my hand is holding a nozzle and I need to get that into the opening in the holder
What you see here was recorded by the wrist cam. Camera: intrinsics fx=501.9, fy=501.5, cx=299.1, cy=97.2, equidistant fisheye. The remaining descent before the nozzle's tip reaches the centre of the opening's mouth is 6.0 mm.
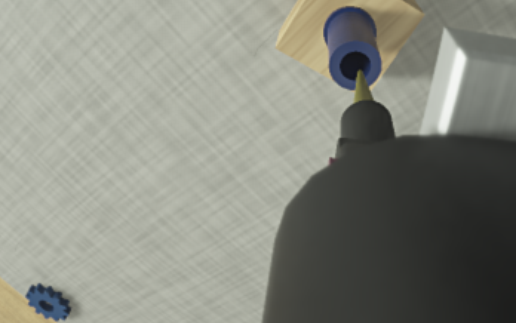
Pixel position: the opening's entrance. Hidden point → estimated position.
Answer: (355, 66)

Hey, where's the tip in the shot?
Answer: (360, 72)

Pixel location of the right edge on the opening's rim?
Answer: (371, 63)

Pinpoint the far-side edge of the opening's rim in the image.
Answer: (357, 80)

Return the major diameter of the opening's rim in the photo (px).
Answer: 32 px

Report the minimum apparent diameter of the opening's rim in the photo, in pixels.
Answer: 29 px

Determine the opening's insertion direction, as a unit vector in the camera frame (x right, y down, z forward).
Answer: [0.04, -0.44, 0.90]

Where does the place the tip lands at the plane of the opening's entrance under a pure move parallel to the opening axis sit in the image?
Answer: (359, 66)

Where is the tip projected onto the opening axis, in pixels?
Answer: (356, 72)

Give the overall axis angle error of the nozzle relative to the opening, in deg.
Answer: 1°
